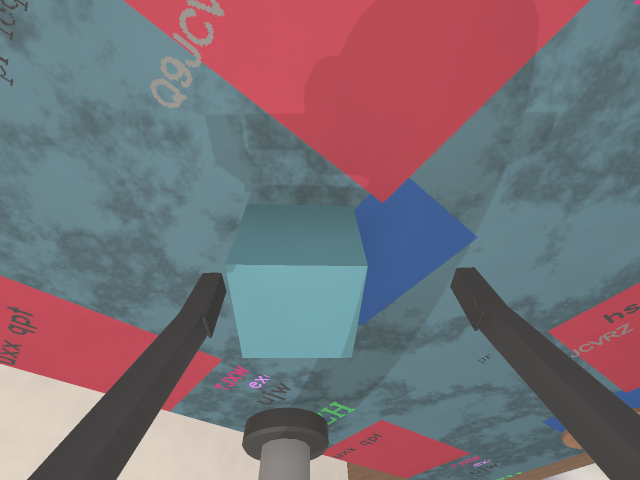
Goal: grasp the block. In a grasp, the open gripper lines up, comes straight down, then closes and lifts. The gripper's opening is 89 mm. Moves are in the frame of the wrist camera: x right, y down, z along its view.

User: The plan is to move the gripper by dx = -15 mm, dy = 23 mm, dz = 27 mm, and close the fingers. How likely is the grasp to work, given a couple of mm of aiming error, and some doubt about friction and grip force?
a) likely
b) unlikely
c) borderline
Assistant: c

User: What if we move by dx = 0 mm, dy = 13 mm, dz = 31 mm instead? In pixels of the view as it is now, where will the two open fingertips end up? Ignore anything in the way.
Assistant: (244, 299) and (424, 295)

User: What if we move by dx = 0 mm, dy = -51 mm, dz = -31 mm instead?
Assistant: (188, 114) and (501, 111)

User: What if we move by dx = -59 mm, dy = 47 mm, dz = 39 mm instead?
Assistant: (135, 362) and (307, 357)
